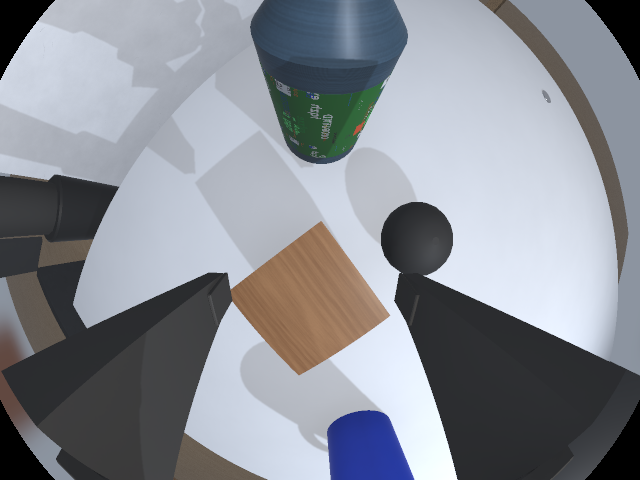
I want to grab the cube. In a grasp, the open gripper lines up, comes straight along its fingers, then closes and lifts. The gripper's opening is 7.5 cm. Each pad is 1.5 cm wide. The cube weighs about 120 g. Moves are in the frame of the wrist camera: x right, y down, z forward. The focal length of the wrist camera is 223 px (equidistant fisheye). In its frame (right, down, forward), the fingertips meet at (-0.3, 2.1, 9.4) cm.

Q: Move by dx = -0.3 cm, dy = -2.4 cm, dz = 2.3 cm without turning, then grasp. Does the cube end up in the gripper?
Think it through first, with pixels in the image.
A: Open fingertips: (239, 235) and (377, 235)
Their height above the table: 4.3 cm
Way in: clear.
The fingers overlap it by 1.8 cm from their tips.
They meet a corner or a slope.
That's too steep for friction to hold.
Answer: No.

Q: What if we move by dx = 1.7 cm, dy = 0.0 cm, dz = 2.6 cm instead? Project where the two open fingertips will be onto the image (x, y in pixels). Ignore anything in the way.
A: (277, 277) and (409, 276)

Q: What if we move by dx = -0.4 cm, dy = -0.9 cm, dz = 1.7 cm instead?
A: (234, 263) and (379, 264)

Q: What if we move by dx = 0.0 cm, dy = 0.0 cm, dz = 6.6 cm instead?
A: (265, 268) and (366, 268)

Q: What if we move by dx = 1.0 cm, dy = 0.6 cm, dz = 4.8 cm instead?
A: (274, 281) and (386, 281)

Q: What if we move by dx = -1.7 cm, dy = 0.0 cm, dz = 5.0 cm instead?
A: (235, 271) and (346, 272)

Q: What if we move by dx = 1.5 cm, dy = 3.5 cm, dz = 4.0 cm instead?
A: (279, 327) and (393, 324)

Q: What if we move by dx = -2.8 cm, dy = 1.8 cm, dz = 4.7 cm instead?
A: (221, 297) and (330, 300)

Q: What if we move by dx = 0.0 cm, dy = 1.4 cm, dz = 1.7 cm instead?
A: (244, 305) and (384, 305)
